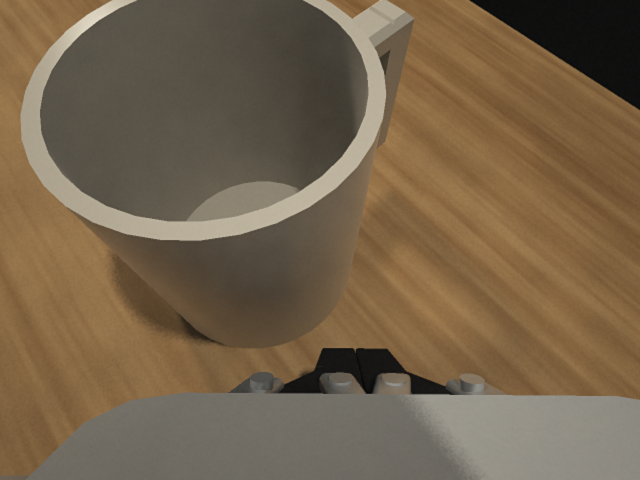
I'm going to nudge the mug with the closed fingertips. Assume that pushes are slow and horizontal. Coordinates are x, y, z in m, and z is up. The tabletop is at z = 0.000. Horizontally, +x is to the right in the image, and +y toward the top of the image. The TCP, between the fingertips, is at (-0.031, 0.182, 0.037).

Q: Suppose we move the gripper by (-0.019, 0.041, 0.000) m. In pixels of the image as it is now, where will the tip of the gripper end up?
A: (284, 241)

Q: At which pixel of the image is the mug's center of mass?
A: (260, 194)

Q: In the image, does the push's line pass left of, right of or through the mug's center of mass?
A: Through it

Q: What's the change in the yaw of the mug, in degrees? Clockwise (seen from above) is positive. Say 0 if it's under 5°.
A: 0

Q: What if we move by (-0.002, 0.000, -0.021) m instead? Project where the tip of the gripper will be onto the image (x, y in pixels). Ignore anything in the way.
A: (342, 395)

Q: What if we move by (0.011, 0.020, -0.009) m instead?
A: (384, 319)

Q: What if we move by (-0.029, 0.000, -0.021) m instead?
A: (250, 394)

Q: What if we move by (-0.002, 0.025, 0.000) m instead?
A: (345, 293)

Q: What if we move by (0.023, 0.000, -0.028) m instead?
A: (418, 397)

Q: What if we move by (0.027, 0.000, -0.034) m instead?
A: (425, 399)

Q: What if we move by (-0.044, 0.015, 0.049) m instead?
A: (100, 248)

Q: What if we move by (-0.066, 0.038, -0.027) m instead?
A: (155, 282)
